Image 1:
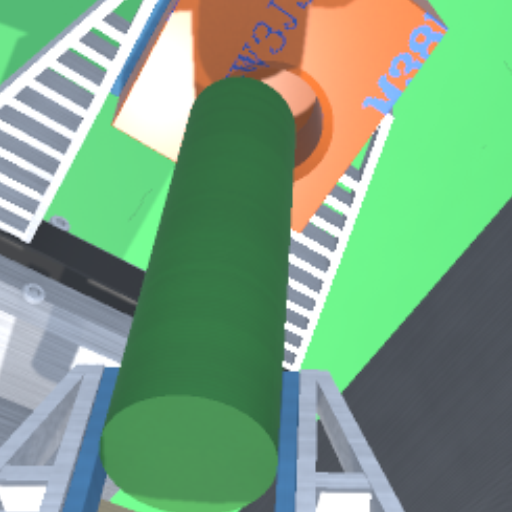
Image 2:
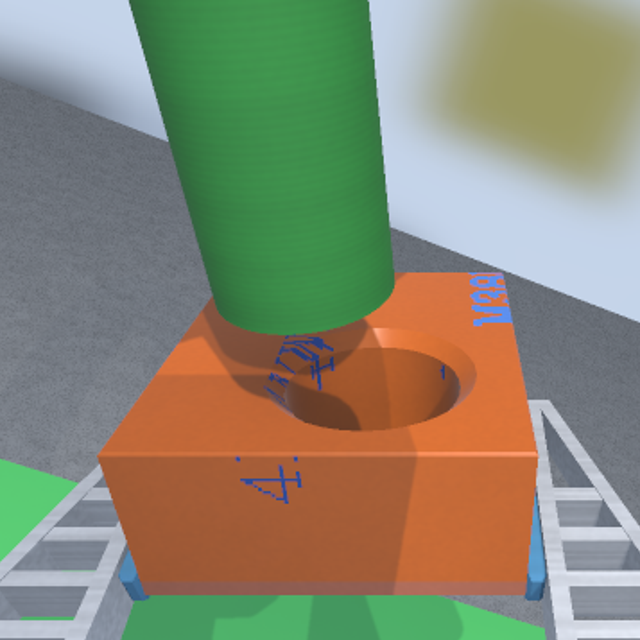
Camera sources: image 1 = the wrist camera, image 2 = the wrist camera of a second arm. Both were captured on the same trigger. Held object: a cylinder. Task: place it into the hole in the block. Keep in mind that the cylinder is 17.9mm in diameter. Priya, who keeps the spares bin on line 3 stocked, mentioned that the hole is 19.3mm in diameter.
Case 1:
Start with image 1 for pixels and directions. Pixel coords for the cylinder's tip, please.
[242, 130]

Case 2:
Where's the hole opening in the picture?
[270, 127]

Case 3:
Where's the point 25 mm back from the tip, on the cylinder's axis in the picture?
[229, 209]

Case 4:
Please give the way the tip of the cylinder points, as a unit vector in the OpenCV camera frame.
[0.01, -0.70, 0.72]

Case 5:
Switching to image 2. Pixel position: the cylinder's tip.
[306, 287]

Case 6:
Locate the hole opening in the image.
[372, 373]

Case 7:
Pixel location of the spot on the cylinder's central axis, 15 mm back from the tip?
[277, 131]

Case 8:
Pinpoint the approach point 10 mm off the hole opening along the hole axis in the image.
[366, 285]

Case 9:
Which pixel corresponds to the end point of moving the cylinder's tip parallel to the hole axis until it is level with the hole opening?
[316, 373]

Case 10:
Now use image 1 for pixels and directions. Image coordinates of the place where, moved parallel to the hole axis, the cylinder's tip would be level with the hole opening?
[241, 108]

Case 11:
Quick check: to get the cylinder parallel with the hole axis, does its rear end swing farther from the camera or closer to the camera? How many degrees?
3.6 deg closer

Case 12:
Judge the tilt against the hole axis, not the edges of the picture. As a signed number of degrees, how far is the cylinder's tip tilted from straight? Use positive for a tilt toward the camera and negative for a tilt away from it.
+3.6°

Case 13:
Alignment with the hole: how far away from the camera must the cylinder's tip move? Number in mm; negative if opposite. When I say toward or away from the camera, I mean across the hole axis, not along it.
3.5

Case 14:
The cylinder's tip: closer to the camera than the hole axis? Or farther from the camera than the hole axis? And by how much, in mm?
3.5 mm closer

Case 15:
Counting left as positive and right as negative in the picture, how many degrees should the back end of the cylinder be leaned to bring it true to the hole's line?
-5.4°

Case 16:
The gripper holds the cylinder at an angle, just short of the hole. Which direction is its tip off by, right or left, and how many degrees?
Right, 5.4 degrees
